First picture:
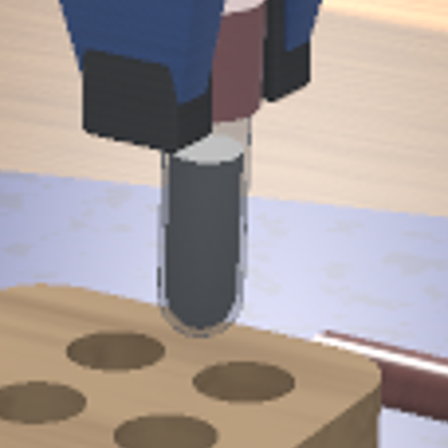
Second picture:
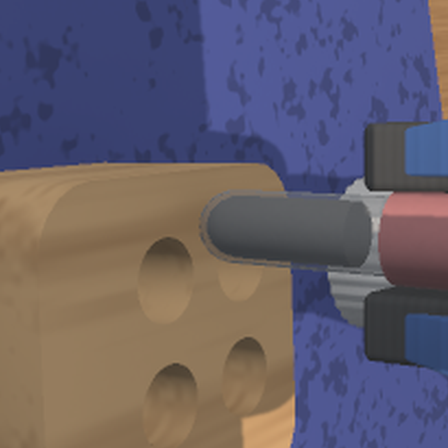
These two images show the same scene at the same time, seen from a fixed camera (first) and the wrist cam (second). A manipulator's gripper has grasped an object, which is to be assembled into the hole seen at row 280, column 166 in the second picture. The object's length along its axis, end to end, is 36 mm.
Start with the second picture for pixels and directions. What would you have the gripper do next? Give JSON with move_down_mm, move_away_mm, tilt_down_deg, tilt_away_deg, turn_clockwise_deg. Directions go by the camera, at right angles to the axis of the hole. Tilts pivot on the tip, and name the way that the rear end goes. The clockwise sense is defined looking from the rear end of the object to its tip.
{"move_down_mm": 6.9, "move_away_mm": -5.1, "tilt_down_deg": -1, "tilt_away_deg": -3, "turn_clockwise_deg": 0}
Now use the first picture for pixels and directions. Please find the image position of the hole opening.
[115, 351]
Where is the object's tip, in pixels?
[199, 332]
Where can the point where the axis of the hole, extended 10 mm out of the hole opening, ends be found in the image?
[115, 259]
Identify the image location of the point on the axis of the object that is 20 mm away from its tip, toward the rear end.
[206, 149]
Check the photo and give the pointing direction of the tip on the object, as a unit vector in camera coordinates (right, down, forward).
[0.02, 0.89, 0.45]
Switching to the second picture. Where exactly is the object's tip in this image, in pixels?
[206, 224]
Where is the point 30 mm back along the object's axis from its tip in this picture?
[443, 240]
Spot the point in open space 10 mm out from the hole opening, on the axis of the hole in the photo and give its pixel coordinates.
[237, 286]
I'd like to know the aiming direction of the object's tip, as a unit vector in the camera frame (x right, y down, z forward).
[-0.86, -0.02, 0.51]
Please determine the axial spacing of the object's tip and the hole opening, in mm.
1.2 mm
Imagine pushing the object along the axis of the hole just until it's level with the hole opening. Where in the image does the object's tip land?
[198, 223]
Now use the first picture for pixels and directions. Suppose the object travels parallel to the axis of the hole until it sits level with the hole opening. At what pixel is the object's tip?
[199, 343]
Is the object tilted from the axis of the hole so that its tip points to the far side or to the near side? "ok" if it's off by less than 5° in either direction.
ok
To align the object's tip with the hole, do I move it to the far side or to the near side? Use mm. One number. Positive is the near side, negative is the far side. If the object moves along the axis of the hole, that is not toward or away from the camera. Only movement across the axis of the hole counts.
1.9
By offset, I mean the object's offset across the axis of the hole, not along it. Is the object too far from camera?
Yes
